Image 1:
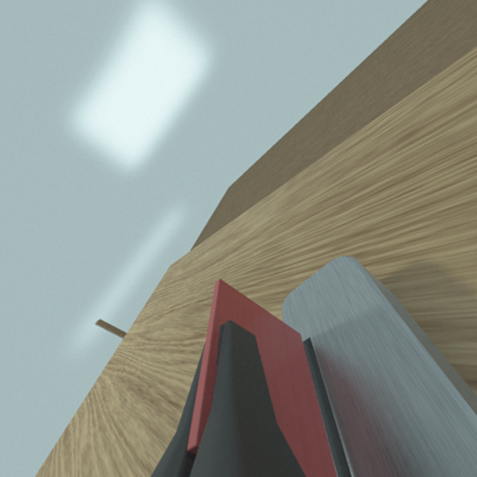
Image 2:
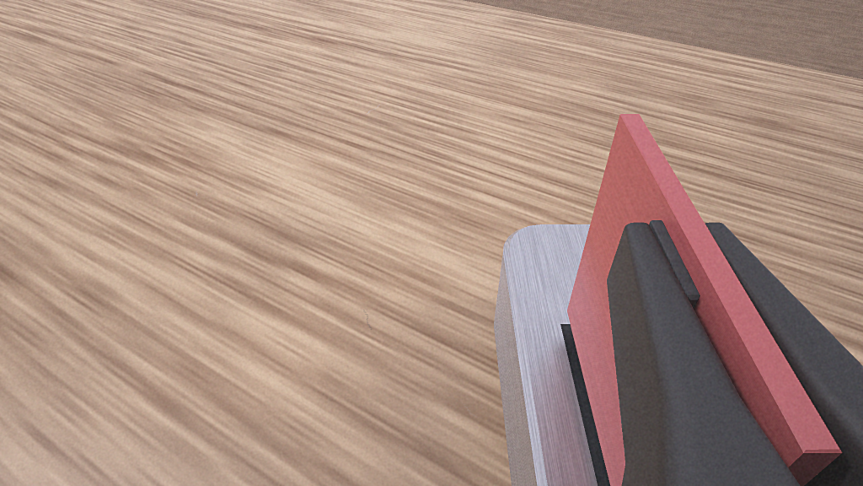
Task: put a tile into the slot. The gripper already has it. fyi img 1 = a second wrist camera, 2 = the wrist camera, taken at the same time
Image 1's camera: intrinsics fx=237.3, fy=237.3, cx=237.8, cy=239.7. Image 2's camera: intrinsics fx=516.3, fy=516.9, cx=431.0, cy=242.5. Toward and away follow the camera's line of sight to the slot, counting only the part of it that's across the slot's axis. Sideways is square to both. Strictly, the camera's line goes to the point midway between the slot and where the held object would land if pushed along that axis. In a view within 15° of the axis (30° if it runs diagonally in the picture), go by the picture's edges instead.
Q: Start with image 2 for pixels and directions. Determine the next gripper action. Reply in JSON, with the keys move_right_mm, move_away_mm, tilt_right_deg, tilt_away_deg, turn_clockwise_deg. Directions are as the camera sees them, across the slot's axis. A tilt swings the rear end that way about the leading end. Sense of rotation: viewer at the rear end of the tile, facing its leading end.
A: {"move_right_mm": 0.4, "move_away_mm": 0.1, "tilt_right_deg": 0, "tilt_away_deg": 0, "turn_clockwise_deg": 0}
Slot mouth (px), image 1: (324, 403)
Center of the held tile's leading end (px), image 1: (313, 397)
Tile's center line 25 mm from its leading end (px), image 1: (266, 370)
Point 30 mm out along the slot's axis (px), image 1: (268, 370)
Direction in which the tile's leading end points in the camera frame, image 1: [0.76, 0.58, 0.30]
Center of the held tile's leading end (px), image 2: (604, 427)
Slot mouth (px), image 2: (600, 442)
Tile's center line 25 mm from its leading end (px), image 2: (639, 349)
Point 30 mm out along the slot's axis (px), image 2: (642, 353)
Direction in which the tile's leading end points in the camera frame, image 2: [0.00, 0.74, 0.68]
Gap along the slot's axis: 5.7 mm
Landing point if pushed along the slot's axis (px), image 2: (597, 441)
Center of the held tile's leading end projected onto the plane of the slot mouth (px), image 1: (323, 403)

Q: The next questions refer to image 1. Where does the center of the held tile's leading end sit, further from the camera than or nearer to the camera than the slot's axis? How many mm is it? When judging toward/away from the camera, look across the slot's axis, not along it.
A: 0.4 mm further
